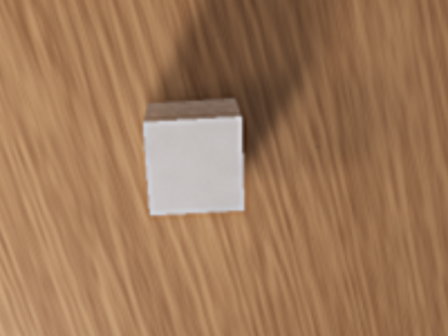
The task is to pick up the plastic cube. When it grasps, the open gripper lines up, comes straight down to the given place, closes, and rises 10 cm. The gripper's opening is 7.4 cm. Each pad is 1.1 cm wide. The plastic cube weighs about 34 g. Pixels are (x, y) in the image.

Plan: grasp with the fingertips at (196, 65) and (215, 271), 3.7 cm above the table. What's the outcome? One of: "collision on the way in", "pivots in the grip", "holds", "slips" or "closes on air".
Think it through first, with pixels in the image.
Way in: clear.
Between the pads: nothing. They close 0.3 cm short of it.
Answer: closes on air
